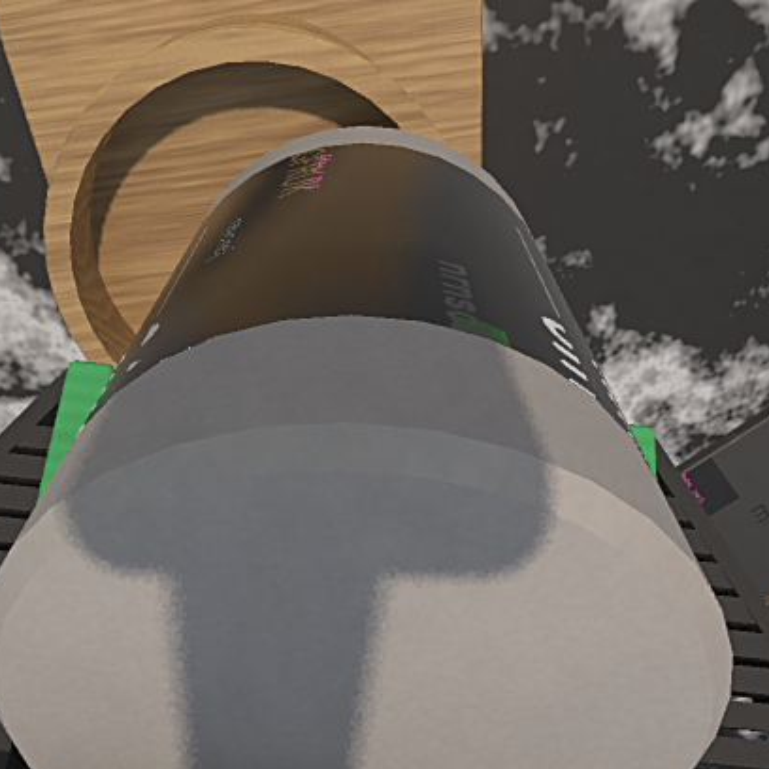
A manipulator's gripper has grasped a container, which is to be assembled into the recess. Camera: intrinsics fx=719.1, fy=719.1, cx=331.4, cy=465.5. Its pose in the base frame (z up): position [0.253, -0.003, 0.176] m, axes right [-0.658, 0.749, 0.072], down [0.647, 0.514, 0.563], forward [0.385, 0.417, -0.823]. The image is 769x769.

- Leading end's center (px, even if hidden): (361, 311)
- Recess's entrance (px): (263, 273)
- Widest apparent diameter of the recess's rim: 381 px
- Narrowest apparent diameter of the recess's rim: 366 px
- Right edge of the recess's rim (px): (447, 249)
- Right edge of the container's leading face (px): (526, 298)
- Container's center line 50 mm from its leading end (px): (354, 491)
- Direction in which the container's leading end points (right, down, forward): [0.05, -0.60, 0.80]
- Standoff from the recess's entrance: 9.6 mm
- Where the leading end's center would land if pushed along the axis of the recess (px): (356, 291)
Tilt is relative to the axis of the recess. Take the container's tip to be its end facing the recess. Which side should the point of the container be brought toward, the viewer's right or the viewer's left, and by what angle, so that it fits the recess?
The viewer's left, 7.1°
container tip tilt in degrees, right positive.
7.1
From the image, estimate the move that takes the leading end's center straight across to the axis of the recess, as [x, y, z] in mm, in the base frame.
[8.3, -15.2, 0.0]
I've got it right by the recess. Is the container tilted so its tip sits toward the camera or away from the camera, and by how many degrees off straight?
Tip toward the camera, 1.6°
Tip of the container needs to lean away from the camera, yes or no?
Yes
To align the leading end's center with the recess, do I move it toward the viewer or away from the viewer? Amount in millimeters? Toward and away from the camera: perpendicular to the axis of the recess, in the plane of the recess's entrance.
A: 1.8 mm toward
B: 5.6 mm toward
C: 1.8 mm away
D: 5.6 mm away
B
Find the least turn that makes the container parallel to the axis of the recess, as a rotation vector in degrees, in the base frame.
[-4, -6, 0]
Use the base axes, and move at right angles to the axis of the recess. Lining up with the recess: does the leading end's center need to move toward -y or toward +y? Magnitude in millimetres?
-y, 15.2 mm
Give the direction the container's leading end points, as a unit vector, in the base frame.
[-0.11, 0.06, -0.99]
